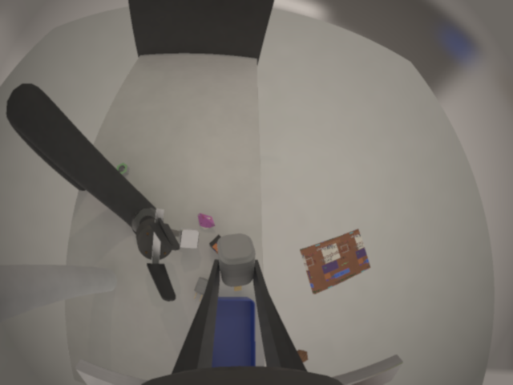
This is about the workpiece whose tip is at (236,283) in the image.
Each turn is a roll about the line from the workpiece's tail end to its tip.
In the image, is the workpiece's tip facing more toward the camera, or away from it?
Away
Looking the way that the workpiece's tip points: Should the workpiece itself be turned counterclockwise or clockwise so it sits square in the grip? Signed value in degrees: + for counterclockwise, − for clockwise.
-10
